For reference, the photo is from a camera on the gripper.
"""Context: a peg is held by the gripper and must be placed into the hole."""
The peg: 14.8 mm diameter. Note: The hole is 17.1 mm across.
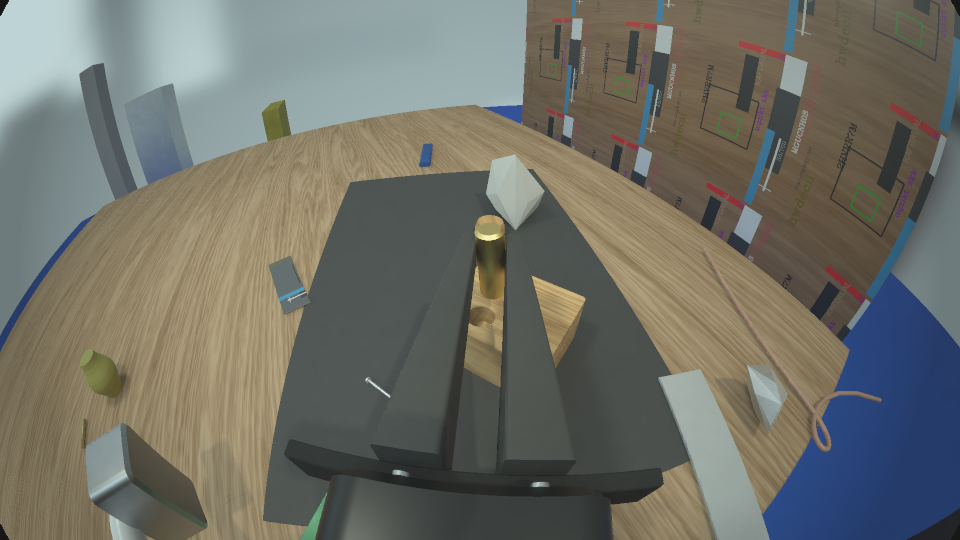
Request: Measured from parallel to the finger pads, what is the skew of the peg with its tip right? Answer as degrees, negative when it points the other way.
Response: 5.4
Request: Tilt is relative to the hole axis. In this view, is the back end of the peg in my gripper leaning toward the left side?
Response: Yes
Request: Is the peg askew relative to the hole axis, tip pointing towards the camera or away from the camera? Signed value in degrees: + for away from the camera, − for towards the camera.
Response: 1.8
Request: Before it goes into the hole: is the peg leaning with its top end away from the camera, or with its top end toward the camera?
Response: toward
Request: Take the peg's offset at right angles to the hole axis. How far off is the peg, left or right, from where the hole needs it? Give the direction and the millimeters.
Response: 6.9 mm right
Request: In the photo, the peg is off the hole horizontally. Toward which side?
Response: The right side
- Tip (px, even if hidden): (493, 292)
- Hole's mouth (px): (480, 315)
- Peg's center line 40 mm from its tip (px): (489, 233)
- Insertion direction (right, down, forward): [-0.01, 0.78, 0.63]
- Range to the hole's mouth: 20.5 cm
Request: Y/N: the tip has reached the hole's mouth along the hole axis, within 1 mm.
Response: No
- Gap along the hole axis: 19.0 mm
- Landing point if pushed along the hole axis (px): (492, 315)
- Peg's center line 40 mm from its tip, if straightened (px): (496, 232)
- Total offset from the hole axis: 6.9 mm
